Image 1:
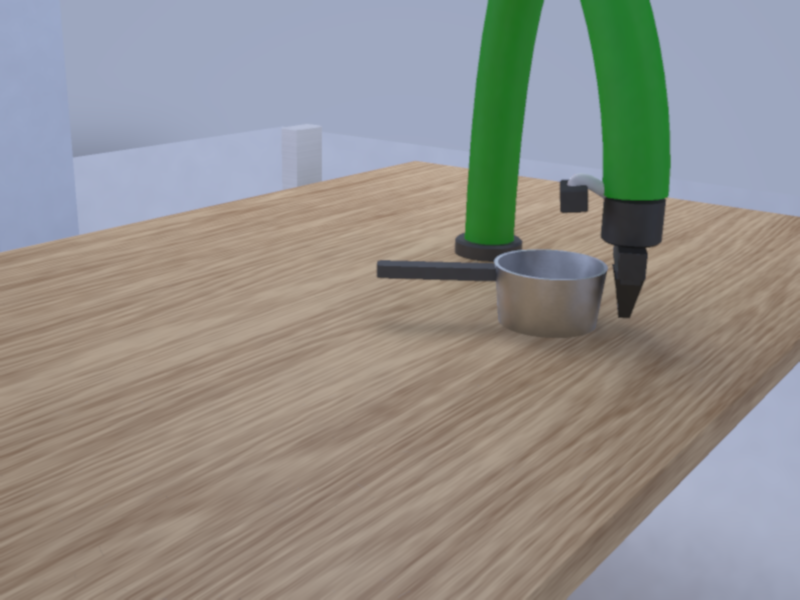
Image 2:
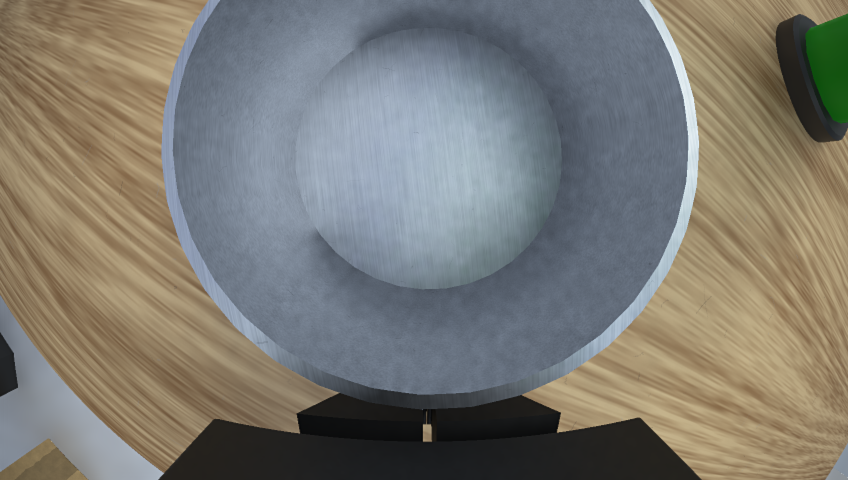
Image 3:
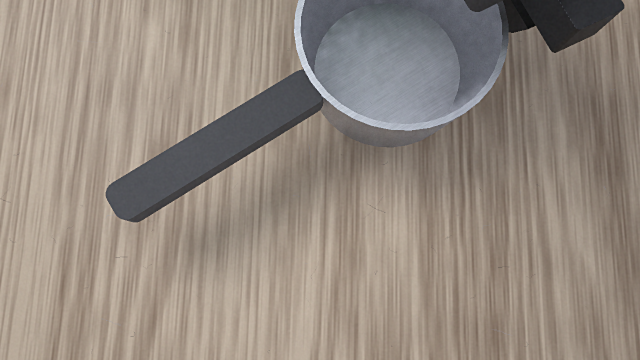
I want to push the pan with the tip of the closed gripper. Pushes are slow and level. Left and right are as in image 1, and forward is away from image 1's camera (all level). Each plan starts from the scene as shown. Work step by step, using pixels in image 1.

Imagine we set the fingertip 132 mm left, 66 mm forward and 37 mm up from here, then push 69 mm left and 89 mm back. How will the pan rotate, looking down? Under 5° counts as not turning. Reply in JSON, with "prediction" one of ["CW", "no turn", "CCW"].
Center of mass: (539, 297)
Path: (494, 263) to (434, 286)
Looking along the push, its line passes 68 mm right of the center of mass.
Pushing on the right turns it counterclockwise.
Answer: {"prediction": "CCW"}

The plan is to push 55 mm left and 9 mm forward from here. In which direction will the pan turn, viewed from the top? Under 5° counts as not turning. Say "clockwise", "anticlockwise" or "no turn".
Center of mass: (539, 297)
Path: (623, 316) to (570, 313)
The line of the push goes through the center of mass.
That leaves almost no lever to turn it.
Answer: no turn

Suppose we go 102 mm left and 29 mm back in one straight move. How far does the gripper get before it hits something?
Path of the gripper's tip: (623, 316) to (530, 324)
Height above the table: 11 mm to 11 mm
After 7 mm, a finger hits the pan at (606, 268).
Answer: About 7 mm
